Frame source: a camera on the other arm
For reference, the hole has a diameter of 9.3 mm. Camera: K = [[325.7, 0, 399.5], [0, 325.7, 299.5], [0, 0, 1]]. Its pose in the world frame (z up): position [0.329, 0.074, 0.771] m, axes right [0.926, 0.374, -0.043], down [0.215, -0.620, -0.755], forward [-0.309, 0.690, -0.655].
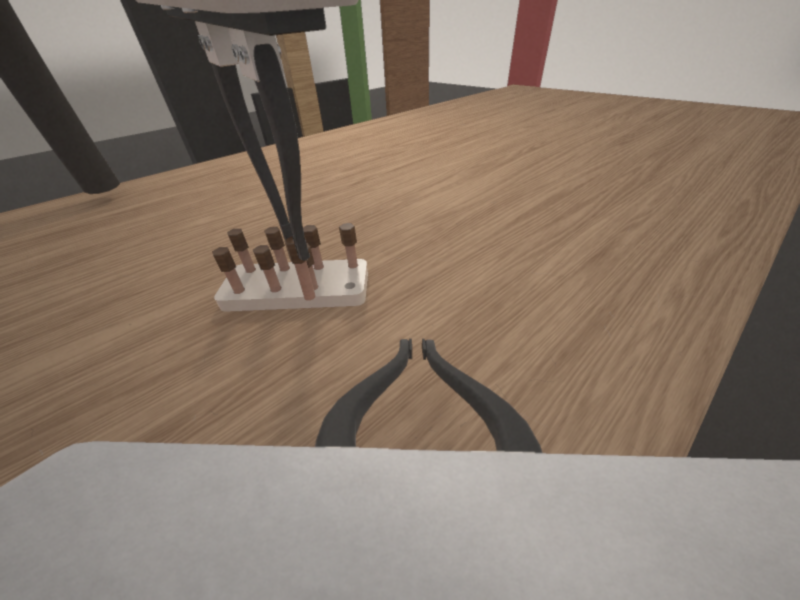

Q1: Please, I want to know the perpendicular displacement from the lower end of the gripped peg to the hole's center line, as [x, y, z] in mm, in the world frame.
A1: [17.0, 30.3, 0.0]
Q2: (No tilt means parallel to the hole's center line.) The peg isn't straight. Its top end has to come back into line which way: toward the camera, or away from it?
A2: toward
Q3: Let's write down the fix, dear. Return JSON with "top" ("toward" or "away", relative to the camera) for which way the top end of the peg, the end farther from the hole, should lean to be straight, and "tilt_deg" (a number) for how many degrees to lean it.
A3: {"top": "toward", "tilt_deg": 4}
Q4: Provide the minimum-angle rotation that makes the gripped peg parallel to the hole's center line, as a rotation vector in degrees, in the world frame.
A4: [3, 2, 0]
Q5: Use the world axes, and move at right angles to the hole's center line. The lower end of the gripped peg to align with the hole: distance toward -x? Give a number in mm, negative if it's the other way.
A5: -17.0
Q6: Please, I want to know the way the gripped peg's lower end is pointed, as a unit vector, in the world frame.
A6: [0.04, -0.05, -1.00]
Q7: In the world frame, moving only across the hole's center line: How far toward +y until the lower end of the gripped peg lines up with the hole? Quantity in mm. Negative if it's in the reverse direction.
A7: 30.3
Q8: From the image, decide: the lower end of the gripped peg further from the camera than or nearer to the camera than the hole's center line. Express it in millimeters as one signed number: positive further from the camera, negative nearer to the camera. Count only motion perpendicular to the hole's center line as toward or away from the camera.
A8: -12.7
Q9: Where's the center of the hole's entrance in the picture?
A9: (349, 285)
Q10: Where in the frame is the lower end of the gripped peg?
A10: (309, 297)
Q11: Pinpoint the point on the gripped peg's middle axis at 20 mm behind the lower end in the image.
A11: (303, 275)
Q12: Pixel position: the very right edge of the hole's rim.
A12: (355, 284)
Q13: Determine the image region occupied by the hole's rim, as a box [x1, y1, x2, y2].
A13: [344, 282, 355, 289]
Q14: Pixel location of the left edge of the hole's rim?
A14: (344, 286)
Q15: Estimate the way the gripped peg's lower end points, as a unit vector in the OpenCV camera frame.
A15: [0.06, 0.80, 0.60]
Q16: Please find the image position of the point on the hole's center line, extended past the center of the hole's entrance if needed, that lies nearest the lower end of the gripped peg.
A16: (348, 278)
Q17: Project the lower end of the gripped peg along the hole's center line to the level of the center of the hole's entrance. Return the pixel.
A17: (312, 304)
